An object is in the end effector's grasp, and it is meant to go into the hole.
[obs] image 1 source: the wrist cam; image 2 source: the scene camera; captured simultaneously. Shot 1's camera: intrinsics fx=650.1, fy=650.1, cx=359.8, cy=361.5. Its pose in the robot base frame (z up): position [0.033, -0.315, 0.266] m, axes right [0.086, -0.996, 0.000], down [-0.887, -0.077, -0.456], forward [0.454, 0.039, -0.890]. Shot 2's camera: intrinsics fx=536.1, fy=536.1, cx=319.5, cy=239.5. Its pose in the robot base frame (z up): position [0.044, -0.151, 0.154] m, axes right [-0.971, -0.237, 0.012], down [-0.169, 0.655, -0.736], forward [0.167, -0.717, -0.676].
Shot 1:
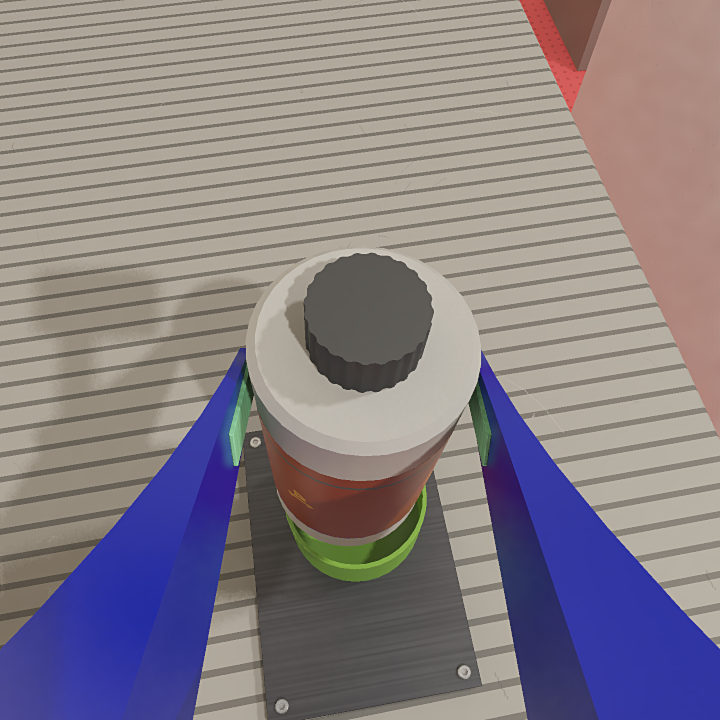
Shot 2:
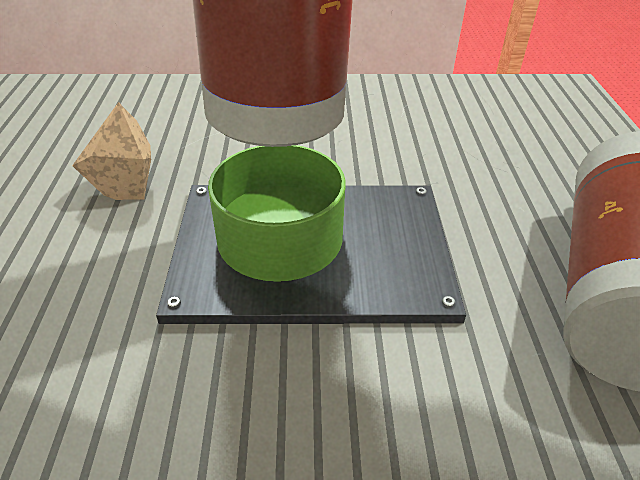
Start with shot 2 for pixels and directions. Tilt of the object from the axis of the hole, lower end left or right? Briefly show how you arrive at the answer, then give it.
Lower end at (275, 114)
30 mm back along its center line: (273, 24)
If it were straight, that would be at (270, 25)
The difference has a component of 3.0 px right
At about 3.32 px/mm, that's 3.0 / 3.32 = 0.9 mm
Its upper end leans asin(0.9 / 30) = 2° that way, so its lower end points left
=> left
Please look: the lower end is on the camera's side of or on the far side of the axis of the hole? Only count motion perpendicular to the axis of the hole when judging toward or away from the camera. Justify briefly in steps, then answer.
Shot 2: lower end at (275, 114), hole at (277, 180)
Shot 1: lower end at (347, 473), hole at (355, 495)
Let g be the gap along the axis, d the offset away from shot 2's camera, and s the offset to the right in shot 2
s ≈ 0.5 mm
In shot 2 it looks 22.1 mm out along the axis: 0.81 g + 0.59 d = 22.1
In shot 1 it looks -2.2 mm across the axis (right is positive): 0.98 d + 0.21 s = -2.2
Solving: g = 29.0 mm, d = -2.4 mm
=> camera's side
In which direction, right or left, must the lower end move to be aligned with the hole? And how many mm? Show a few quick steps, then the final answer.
Lower end at (275, 114), hole at (277, 180)
Gap along the axis ≈ 29.1 mm
Pushed straight in, it lands at (278, 184)
Its miss has a component of 1.2 px right
Scale that way ≈ 2.66 px/mm
Offset = 1.2 / 2.66 = 0.5 mm
=> 0.5 mm left
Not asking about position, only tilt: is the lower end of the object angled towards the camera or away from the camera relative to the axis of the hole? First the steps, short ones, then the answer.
If it were straight, the object would be seen about 61° from end-on
It's seen about 63° from end-on
Its upper end leans 63 - 61 = 2° away from the camera, so its lower end points towards the camera
=> towards
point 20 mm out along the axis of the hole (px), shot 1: (355, 478)
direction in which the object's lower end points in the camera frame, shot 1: [-0.05, 0.44, 0.90]
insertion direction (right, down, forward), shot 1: [0.00, 0.46, 0.89]
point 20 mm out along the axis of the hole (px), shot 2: (274, 134)
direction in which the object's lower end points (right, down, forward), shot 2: [-0.04, 0.77, 0.64]
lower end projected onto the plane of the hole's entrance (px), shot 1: (349, 497)
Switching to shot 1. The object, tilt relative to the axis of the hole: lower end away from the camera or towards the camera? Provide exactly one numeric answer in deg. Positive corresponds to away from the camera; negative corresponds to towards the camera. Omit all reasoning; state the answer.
1
